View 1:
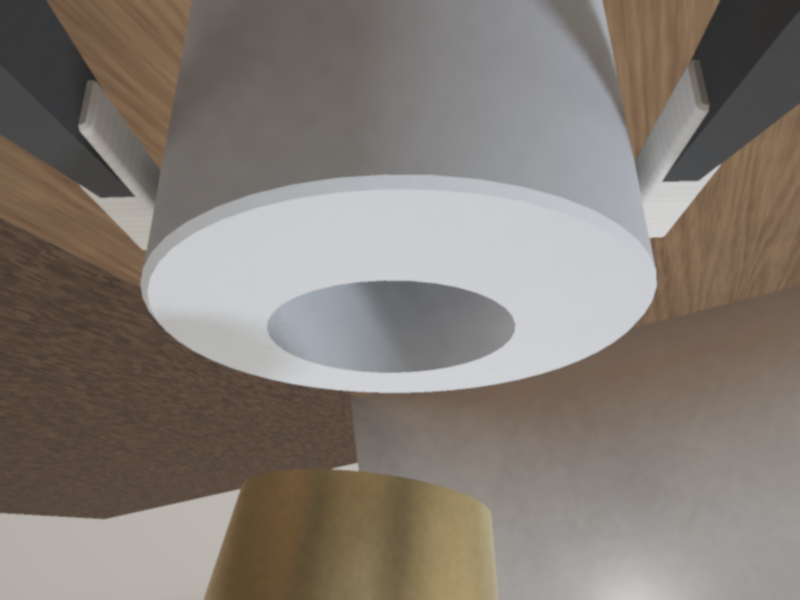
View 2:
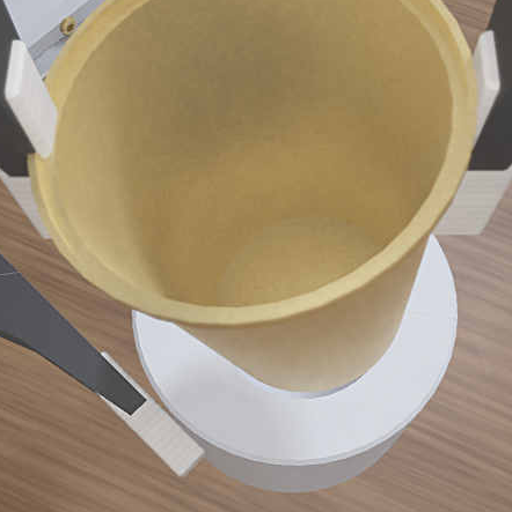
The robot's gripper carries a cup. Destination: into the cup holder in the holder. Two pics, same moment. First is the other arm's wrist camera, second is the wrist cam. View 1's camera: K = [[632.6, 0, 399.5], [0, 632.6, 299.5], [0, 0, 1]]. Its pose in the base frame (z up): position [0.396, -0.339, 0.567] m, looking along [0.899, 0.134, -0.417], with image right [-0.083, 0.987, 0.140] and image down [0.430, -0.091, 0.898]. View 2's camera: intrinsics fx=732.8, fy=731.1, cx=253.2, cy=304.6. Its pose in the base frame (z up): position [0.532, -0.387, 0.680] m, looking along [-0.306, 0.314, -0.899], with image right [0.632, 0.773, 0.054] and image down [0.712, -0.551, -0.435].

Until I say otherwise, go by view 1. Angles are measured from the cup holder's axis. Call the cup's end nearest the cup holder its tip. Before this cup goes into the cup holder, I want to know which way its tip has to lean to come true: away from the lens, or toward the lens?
Toward the lens

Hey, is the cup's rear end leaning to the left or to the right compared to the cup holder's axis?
Left

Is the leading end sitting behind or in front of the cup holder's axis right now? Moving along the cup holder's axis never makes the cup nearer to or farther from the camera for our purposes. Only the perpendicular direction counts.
Behind

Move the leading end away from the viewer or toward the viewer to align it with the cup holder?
Toward
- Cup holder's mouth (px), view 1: [391, 334]
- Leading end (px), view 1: [366, 506]
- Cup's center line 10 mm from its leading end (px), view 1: [357, 578]
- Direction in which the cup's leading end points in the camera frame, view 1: [0.10, -0.85, 0.51]
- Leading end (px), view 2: [306, 298]
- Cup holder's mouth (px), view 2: [301, 315]
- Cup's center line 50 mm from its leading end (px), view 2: [258, 161]
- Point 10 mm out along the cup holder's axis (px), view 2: [302, 299]
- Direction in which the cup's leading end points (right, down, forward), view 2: [0.19, 0.35, 0.92]
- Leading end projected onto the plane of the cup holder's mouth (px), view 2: [303, 339]
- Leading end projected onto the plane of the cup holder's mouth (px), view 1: [368, 344]
